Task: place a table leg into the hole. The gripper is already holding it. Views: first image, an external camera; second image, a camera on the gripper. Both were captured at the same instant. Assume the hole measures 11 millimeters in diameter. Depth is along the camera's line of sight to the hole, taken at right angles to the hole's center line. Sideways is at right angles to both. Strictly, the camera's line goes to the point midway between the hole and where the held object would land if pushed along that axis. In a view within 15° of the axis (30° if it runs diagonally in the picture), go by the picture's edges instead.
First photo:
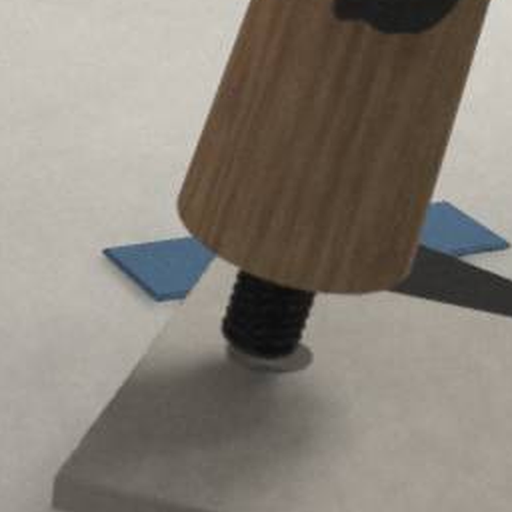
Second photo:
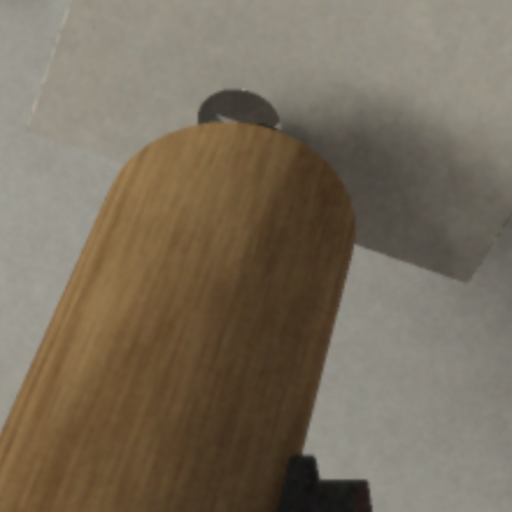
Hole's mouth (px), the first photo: (269, 352)
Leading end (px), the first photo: (258, 339)
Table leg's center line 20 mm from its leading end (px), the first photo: (305, 196)
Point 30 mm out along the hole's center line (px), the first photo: (302, 126)
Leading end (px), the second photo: (257, 153)
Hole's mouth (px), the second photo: (239, 122)
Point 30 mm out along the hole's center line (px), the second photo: (158, 312)
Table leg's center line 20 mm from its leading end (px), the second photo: (221, 257)
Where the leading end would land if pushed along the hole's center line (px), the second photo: (263, 136)
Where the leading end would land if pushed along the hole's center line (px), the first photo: (254, 363)
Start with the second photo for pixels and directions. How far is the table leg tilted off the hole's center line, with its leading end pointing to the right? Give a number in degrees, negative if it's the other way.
-1
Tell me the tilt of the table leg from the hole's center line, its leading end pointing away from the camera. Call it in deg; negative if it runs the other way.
9
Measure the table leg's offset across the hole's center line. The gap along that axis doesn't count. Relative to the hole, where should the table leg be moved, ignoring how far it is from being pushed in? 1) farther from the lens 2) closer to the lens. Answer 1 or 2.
2
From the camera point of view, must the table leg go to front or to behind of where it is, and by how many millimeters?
To front, 1.0 mm
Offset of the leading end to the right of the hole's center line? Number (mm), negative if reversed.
3.7
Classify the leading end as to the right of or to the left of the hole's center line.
Right
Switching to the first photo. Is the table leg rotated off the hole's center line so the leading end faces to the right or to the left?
Left
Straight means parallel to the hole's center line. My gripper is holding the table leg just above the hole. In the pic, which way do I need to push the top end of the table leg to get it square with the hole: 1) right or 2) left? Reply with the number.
2
